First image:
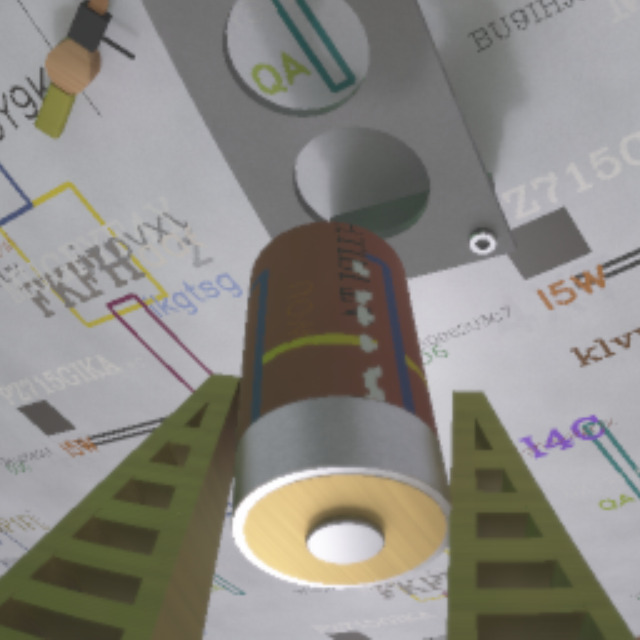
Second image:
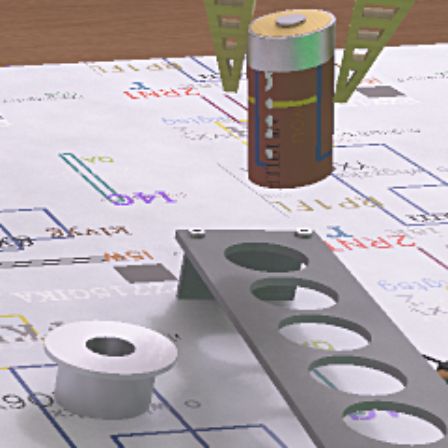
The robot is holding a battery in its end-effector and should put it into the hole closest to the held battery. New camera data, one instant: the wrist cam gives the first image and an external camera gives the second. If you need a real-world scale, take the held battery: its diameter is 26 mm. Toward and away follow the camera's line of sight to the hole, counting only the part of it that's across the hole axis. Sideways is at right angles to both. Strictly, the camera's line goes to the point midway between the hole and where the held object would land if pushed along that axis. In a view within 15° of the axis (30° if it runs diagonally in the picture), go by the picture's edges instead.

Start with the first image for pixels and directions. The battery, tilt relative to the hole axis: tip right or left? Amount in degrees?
Left, 9°
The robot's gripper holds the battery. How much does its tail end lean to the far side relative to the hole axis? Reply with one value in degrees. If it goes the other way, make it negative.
-8
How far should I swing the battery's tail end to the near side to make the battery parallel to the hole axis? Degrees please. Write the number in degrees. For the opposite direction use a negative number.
-8
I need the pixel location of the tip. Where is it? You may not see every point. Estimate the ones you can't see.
[328, 286]
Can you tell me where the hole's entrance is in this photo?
[360, 186]
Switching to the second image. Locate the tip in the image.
[290, 173]
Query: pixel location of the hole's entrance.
[266, 257]
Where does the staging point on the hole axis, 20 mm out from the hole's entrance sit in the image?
[278, 200]
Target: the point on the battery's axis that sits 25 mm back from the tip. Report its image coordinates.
[290, 99]
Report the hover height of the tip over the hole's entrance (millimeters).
29.3 mm
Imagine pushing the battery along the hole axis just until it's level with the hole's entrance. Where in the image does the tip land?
[271, 257]
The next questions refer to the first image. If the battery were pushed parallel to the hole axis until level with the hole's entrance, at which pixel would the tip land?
[351, 186]
